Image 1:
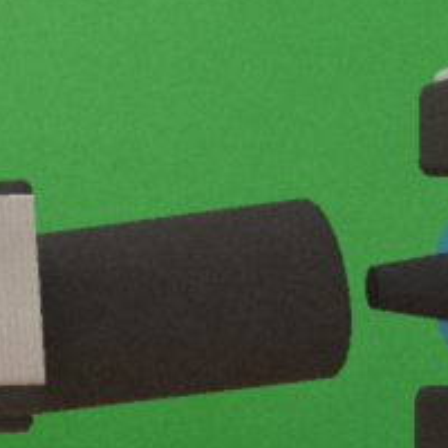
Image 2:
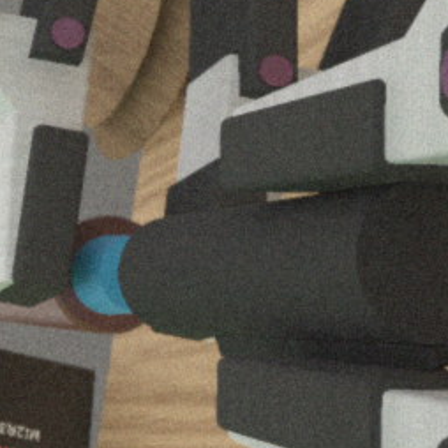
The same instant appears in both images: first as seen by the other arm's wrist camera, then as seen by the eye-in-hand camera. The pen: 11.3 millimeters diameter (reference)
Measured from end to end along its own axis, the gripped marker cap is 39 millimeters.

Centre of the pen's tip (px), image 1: (371, 287)
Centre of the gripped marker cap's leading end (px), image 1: (318, 287)
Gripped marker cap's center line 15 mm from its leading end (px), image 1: (126, 312)
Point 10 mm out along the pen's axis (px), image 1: (239, 289)
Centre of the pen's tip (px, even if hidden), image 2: (158, 273)
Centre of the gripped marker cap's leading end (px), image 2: (171, 274)
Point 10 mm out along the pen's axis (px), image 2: (195, 272)
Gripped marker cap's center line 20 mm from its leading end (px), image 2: (281, 268)
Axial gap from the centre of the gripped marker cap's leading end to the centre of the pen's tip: 3.9 mm
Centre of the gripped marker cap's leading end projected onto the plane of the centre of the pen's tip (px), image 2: (157, 274)
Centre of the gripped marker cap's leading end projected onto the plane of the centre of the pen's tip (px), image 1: (371, 286)

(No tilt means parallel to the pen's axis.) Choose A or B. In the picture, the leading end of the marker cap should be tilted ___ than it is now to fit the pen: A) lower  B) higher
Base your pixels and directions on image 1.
A

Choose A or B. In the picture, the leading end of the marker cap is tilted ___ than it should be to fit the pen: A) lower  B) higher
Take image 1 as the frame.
B

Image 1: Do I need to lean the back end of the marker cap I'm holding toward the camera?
No.

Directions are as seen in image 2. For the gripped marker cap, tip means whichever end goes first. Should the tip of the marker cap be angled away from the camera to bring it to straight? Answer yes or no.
yes

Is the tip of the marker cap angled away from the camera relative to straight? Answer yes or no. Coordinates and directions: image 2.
no
